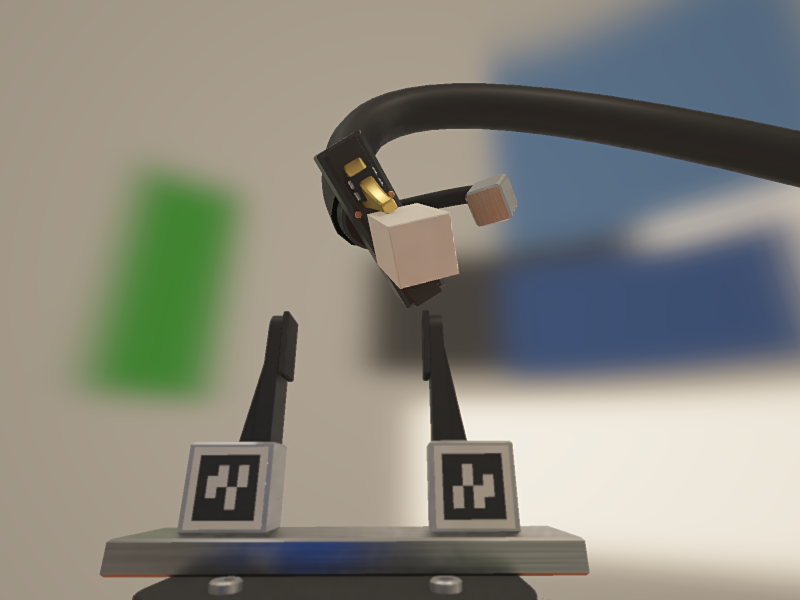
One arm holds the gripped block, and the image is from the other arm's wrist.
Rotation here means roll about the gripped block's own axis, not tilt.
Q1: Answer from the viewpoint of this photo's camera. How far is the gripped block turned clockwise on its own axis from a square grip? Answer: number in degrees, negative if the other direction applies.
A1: 19

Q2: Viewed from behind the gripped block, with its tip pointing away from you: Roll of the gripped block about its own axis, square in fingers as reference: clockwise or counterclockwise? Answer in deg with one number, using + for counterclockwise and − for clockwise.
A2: 19

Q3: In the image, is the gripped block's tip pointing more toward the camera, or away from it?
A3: toward
